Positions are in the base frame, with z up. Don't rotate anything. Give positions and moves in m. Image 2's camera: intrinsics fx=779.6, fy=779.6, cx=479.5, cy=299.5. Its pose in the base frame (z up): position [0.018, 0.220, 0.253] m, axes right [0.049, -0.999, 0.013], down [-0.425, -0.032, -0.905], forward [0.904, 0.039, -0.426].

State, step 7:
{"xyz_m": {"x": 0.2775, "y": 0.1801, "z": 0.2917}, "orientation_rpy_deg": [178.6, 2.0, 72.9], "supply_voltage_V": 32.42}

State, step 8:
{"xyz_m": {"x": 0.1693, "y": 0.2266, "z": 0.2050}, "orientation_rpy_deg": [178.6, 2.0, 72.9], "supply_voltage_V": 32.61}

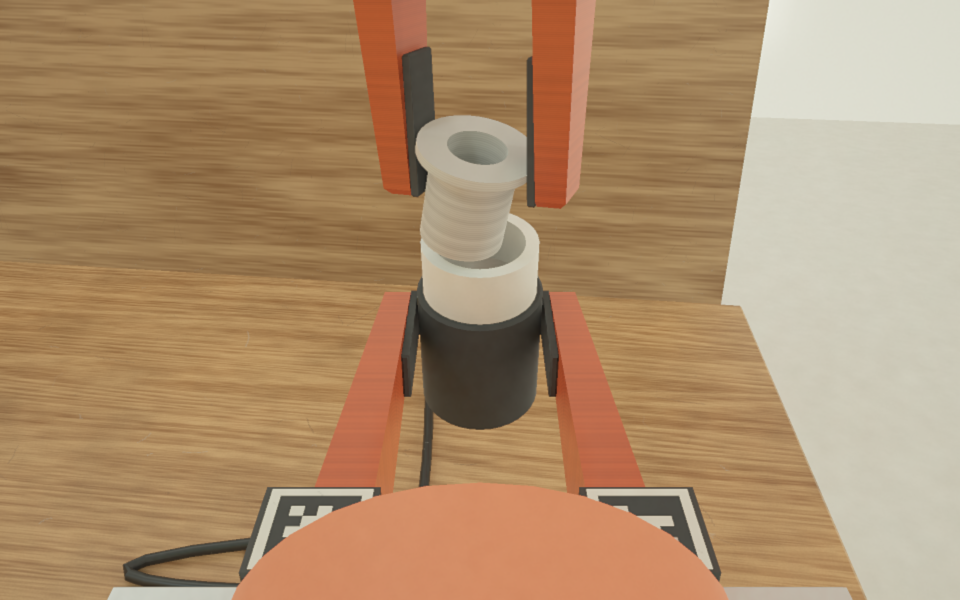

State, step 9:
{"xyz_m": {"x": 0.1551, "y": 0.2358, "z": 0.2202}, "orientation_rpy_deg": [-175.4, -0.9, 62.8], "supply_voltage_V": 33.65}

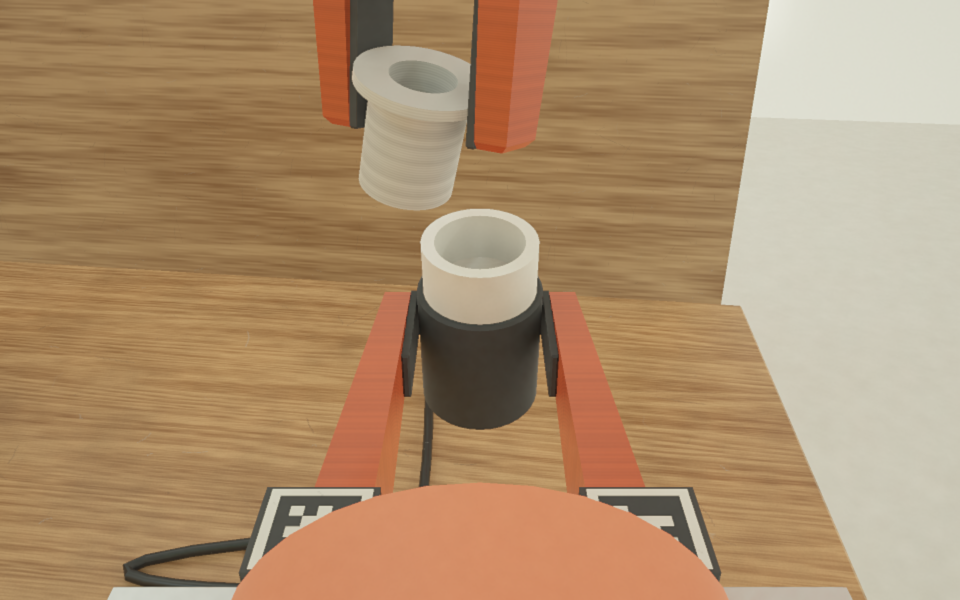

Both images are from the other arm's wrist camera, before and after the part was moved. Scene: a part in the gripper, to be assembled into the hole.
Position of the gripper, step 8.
{"x": 0.1693, "y": 0.2266, "z": 0.2050}
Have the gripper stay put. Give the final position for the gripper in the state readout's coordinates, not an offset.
{"x": 0.1551, "y": 0.2358, "z": 0.2202}
